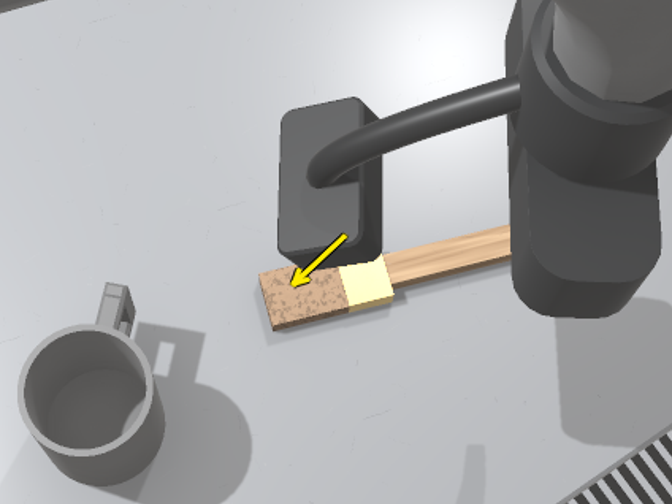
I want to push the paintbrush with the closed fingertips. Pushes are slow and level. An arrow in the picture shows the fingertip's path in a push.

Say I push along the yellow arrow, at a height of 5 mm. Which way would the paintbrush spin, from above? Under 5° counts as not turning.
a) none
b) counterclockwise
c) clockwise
b
